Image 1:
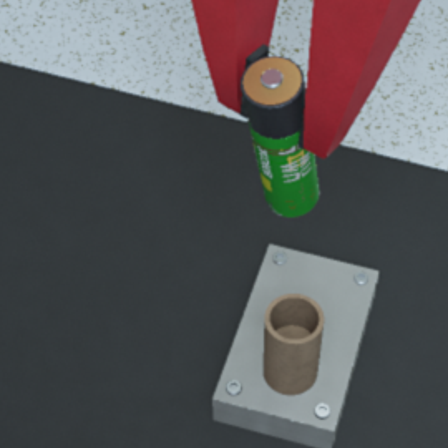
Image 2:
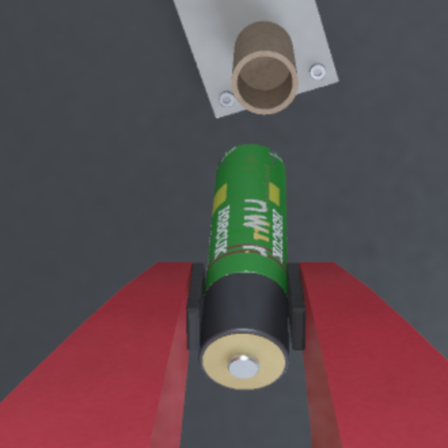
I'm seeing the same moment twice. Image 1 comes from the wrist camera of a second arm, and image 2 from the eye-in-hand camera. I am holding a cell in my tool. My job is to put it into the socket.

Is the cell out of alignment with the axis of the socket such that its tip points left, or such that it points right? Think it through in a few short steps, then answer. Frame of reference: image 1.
Tip at [292, 194]
50 mm back along its center line: [272, 80]
If it were straight, that would be at [301, 53]
The difference has a component of 26.4 px left
At about 4.48 px/mm, that's 26.4 / 4.48 = 5.9 mm
Its tail end leans asin(5.9 / 50) = 7° that way, so its tip points right
Answer: Right
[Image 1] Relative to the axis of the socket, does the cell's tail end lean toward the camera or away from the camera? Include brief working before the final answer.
Tip at [292, 194]
50 mm back along its center line: [272, 80]
If it were straight, that would be at [301, 53]
The difference has a component of 26.1 px toward the camera
At about 3.12 px/mm, that's 26.1 / 3.12 = 8.4 mm
Its tail end leans asin(8.4 / 50) = 10° that way, so its tip points away from the camera
Answer: Toward
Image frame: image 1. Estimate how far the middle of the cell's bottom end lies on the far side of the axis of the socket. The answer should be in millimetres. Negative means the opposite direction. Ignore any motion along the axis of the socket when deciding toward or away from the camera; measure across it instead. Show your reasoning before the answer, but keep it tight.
Image 1: tip at [292, 194], socket at [294, 318]
Image 2: tip at [250, 171], socket at [264, 83]
Let g be the gap along the axis, d the offset away from image 1's camera, and s the offset to the right in image 1
s ≈ -3.1 mm
In image 1 it looks 32.4 mm out along the axis: 0.54 g + 0.84 d + 0.01 s = 32.4
In image 2 it looks 18.2 mm out along the axis: 0.32 g - 0.84 d - 0.44 s = 18.2
Solving: g = 57.3 mm, d = 1.8 mm
Answer: 1.8
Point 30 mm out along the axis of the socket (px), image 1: [298, 260]
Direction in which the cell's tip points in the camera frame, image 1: [0.07, 0.47, 0.88]
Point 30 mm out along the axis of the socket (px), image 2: [266, 123]
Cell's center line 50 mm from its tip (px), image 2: [243, 362]
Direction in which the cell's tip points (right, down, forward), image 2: [0.03, -0.56, 0.83]
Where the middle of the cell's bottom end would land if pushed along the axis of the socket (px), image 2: [251, 83]
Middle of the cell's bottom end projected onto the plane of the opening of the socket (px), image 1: [284, 312]
